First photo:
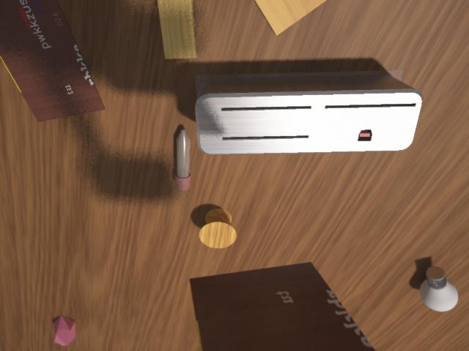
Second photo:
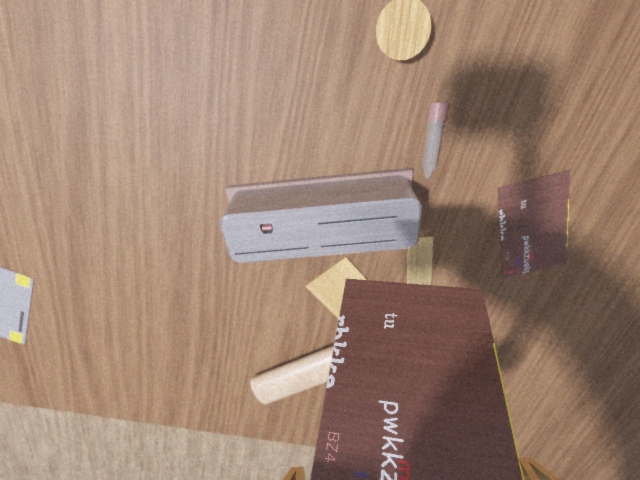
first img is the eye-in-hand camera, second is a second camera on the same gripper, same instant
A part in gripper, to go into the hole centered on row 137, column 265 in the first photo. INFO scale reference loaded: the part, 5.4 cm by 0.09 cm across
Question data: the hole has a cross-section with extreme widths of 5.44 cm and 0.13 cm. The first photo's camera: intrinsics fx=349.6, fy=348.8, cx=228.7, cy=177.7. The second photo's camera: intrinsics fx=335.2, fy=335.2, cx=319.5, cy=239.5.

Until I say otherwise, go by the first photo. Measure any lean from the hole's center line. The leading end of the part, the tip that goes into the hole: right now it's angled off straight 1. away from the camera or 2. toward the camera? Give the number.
1
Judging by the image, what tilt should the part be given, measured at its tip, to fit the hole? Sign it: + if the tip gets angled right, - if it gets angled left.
13°
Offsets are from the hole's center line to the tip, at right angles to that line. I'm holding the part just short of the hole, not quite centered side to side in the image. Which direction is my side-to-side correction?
Rightward.
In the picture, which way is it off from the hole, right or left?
left
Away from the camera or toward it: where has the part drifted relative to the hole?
Away from it
